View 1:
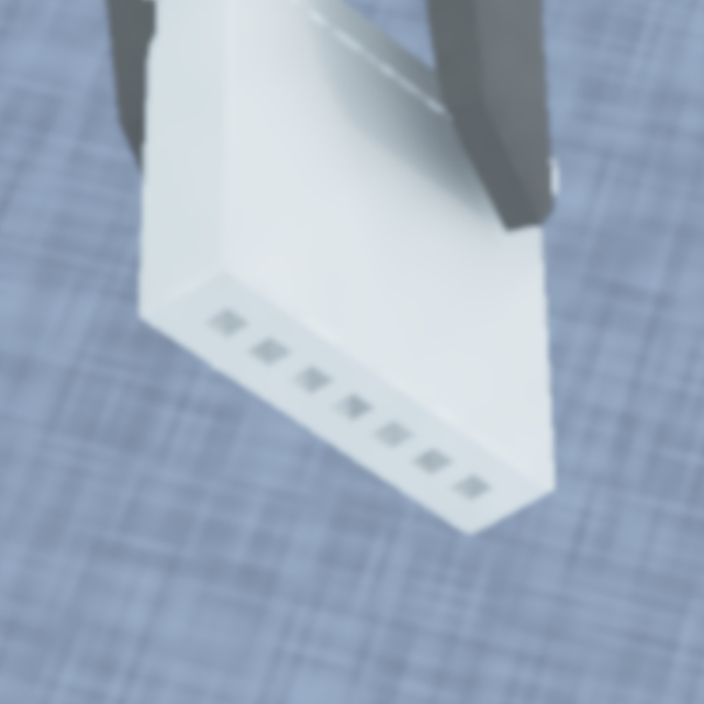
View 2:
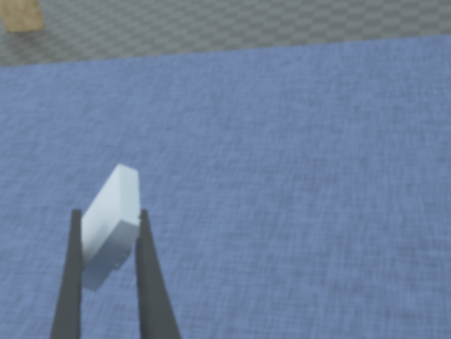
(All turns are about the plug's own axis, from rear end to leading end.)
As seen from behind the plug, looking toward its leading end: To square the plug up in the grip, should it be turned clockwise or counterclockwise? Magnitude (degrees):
26 degrees counterclockwise

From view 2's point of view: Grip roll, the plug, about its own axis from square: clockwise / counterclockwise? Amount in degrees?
26 degrees clockwise

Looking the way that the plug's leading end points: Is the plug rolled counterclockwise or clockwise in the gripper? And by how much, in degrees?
26 degrees clockwise
